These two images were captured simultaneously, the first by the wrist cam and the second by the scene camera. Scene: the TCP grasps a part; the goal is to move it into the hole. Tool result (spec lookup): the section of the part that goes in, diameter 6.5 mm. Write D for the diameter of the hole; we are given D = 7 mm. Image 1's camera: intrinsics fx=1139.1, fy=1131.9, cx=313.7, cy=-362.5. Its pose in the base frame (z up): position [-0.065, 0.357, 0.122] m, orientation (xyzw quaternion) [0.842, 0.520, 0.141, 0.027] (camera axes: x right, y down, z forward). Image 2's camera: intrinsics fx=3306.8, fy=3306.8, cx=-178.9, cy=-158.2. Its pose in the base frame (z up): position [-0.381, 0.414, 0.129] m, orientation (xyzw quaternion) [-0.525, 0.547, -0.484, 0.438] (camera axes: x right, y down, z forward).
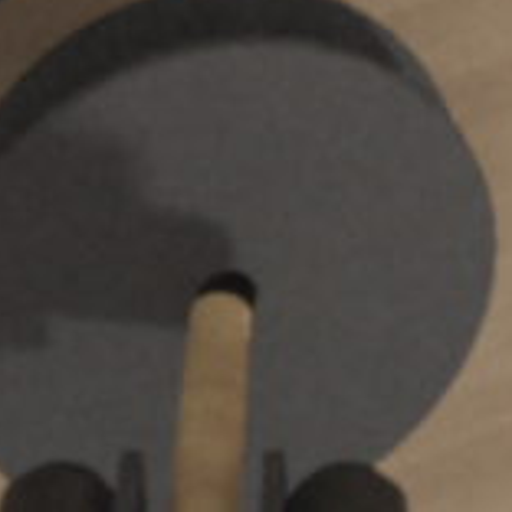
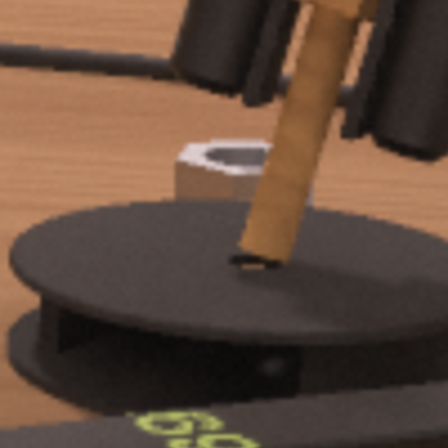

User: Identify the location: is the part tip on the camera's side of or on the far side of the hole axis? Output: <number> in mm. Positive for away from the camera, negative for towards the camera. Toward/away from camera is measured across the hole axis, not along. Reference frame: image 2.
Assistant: 0.9

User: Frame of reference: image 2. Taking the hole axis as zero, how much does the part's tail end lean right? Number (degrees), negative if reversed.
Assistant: 14

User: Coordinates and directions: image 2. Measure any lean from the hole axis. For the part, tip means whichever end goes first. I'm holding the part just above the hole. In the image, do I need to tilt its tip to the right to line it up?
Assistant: Yes

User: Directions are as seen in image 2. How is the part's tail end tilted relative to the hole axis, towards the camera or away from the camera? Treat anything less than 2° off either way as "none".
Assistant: Away

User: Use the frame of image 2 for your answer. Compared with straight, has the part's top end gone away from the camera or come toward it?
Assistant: Away
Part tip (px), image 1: (220, 315)
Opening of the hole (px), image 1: (226, 298)
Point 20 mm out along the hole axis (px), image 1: (255, 457)
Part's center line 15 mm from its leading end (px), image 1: (208, 455)
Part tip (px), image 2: (264, 253)
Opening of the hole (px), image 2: (255, 262)
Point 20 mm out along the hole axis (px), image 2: (262, 110)
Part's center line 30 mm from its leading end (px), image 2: (331, 32)
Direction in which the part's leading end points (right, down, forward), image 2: [-0.28, 0.96, 0.06]
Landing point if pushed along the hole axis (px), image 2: (263, 260)
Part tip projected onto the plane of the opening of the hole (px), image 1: (218, 308)

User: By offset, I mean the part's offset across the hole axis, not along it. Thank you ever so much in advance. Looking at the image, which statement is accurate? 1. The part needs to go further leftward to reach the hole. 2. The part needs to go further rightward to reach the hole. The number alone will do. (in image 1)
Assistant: 2
